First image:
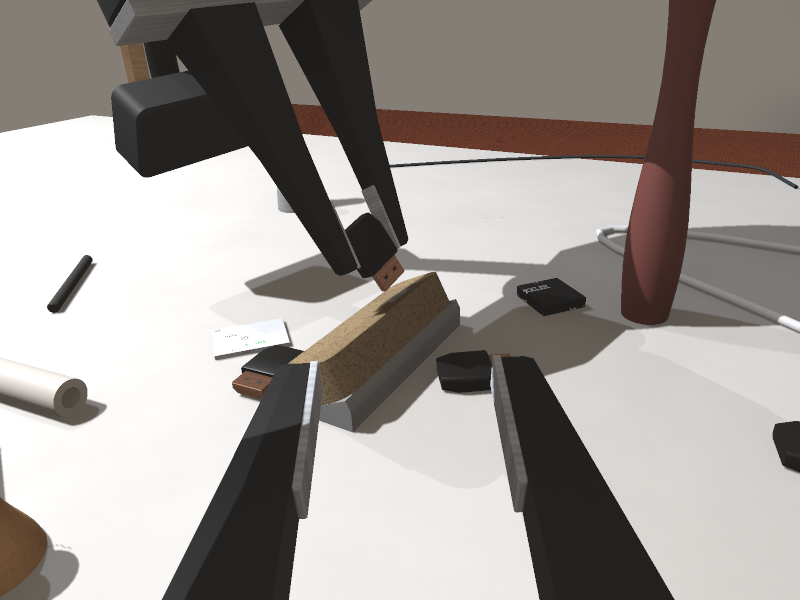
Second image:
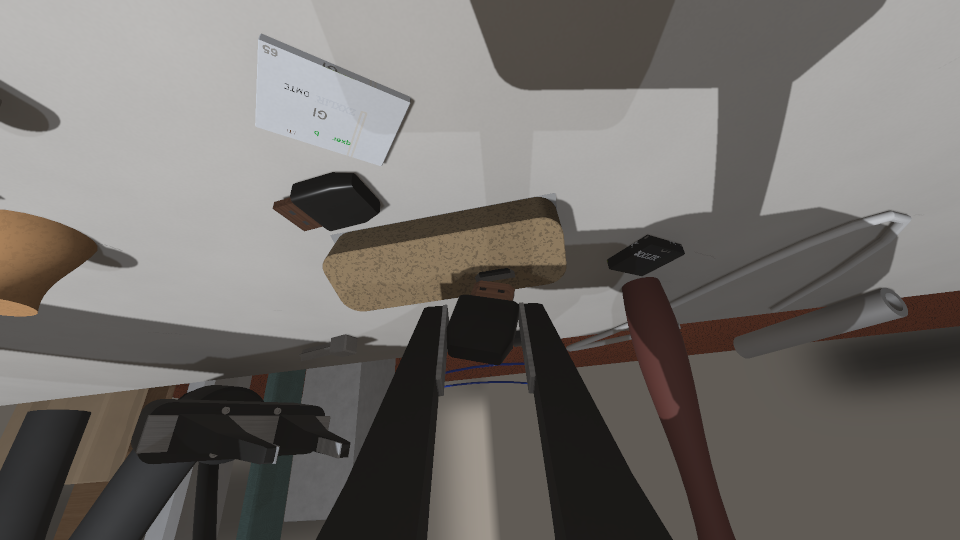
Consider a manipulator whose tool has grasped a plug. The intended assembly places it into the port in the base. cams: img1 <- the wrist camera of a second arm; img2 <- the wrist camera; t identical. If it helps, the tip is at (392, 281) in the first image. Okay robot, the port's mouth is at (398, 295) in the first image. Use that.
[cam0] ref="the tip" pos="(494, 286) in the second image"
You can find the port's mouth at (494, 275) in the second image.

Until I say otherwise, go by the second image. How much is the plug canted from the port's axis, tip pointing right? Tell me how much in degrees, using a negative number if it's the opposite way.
11.5
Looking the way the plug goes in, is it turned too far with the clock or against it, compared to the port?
With it
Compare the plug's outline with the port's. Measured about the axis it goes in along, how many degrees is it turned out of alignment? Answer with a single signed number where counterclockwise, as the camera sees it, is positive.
-10.9 degrees
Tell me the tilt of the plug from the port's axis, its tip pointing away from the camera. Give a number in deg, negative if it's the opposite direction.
-2.6
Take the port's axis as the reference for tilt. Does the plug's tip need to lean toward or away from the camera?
It needs to lean away from the camera.
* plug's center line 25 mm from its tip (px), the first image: (360, 232)
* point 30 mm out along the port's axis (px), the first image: (367, 230)
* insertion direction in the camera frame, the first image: [0.42, 0.89, 0.19]
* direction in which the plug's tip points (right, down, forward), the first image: [0.51, 0.79, 0.34]
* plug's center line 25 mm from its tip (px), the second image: (477, 343)
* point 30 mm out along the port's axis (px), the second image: (494, 338)
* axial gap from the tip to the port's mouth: 6.4 mm
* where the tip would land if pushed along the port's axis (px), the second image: (494, 275)
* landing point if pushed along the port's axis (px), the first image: (398, 295)
